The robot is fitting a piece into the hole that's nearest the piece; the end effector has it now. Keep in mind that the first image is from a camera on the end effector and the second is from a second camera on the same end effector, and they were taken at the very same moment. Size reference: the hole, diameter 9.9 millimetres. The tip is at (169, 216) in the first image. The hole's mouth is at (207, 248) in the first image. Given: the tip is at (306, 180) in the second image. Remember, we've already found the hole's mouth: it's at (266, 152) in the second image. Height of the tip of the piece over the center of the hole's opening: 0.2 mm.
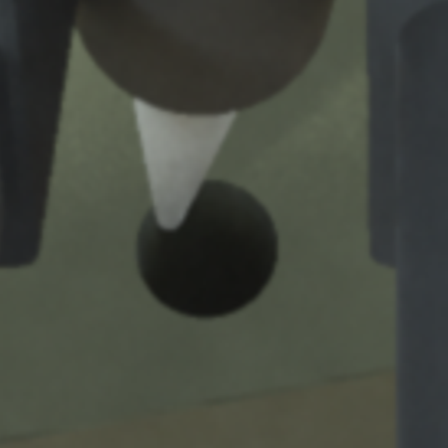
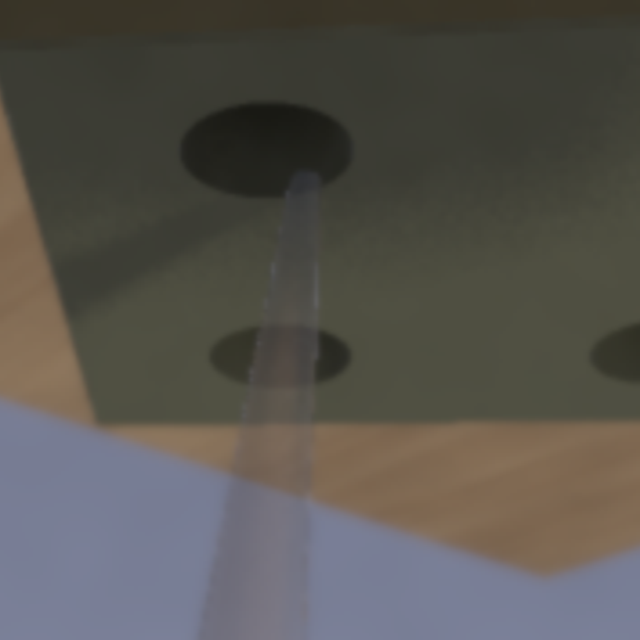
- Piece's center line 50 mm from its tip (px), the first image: (199, 5)
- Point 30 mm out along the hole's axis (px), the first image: (184, 118)
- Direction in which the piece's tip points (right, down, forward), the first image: [-0.11, 0.35, 0.93]
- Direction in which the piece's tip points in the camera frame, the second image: [0.14, -0.95, 0.29]
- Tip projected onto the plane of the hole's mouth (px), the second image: (306, 176)
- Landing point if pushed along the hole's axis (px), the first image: (169, 217)

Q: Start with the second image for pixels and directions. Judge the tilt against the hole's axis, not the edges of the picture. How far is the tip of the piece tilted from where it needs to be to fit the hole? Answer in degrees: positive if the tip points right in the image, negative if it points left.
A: +5°

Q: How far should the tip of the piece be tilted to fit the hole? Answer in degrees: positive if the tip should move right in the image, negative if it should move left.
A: -5°

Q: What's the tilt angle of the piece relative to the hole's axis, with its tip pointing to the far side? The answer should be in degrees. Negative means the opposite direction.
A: 3

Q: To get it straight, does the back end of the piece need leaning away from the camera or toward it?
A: Away from the camera

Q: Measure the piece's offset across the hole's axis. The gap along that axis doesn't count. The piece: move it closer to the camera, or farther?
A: Closer

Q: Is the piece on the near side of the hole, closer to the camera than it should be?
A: No

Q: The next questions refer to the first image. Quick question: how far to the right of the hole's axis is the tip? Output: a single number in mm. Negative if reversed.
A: -2.1

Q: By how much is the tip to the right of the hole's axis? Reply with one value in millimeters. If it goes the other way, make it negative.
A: -2.1
